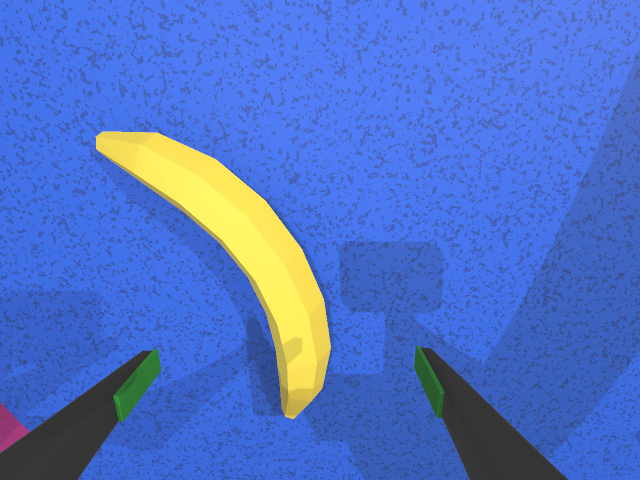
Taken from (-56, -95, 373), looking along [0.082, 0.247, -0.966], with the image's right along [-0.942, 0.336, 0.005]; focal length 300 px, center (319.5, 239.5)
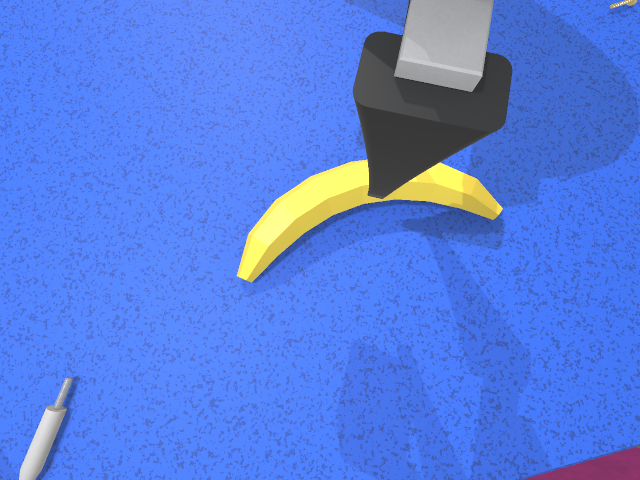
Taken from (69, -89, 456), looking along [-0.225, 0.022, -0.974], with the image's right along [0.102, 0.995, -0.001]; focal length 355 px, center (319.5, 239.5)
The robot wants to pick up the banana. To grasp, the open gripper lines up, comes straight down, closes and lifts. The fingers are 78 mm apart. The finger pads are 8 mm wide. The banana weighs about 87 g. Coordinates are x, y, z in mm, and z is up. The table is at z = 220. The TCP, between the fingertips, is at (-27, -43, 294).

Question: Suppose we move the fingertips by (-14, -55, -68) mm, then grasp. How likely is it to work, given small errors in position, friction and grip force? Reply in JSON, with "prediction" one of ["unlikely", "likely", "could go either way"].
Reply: {"prediction": "unlikely"}

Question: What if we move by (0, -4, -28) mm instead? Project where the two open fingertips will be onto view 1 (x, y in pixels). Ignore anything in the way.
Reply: (191, 304) and (389, 302)

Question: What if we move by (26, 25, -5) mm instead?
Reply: (134, 429) and (357, 426)

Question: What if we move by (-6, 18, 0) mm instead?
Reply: (201, 399) and (445, 396)

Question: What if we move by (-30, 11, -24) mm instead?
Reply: (275, 318) and (478, 316)

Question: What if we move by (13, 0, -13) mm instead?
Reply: (144, 347) and (366, 344)

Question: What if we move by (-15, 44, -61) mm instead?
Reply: (281, 343) and (426, 342)
